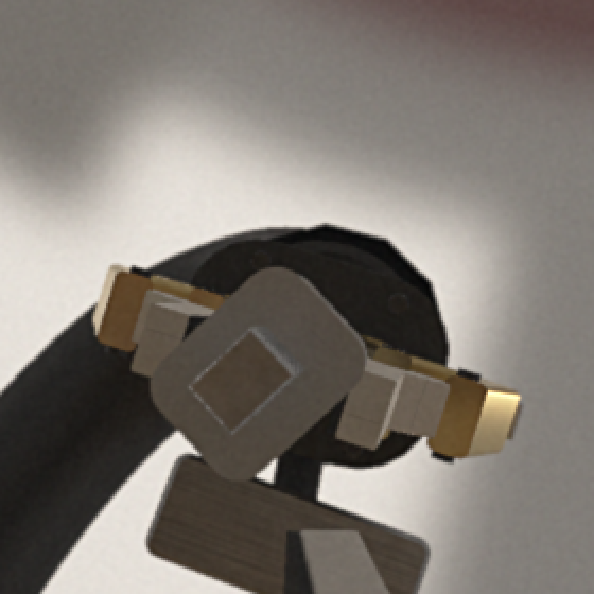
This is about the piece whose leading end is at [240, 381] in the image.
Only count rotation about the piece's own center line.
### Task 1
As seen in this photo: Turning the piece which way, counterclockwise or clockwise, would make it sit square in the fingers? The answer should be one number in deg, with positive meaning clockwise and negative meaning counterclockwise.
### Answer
-30
